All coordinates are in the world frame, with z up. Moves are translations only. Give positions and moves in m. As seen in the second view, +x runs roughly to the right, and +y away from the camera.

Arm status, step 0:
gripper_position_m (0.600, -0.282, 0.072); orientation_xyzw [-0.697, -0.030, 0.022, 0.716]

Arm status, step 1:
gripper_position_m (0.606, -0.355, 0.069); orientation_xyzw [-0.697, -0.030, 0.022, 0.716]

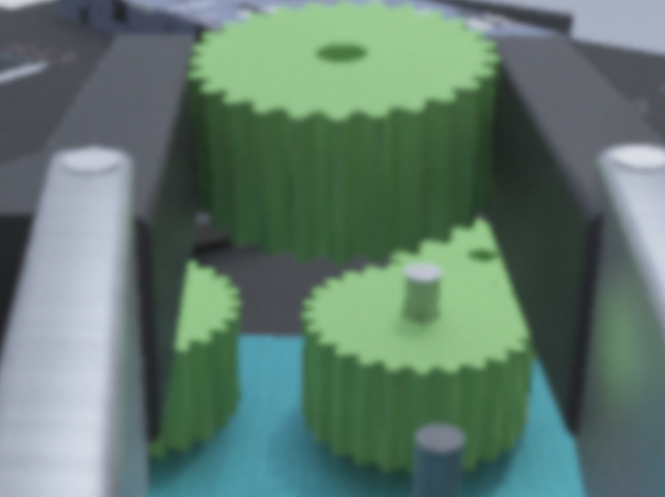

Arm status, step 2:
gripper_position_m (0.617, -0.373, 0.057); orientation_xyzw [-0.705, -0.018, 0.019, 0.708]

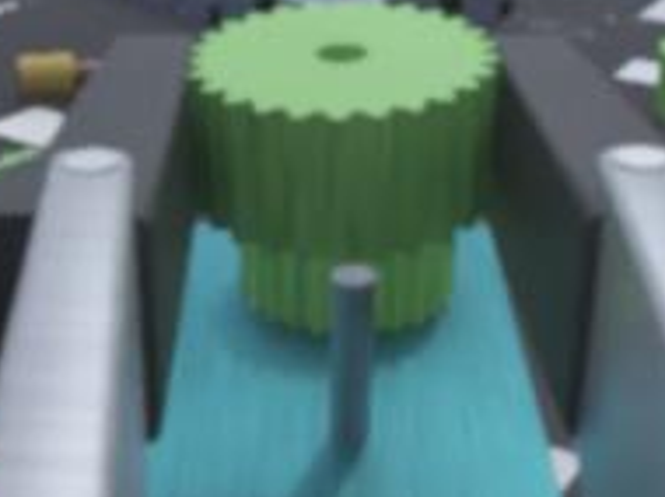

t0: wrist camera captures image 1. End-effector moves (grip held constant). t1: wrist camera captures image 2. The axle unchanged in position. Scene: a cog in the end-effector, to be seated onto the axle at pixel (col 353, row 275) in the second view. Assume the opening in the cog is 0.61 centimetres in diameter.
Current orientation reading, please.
[-0.705, -0.018, 0.019, 0.708]
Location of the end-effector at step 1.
(0.606, -0.355, 0.069)
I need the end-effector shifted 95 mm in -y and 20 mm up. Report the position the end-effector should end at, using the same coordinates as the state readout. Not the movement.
(0.617, -0.468, 0.077)
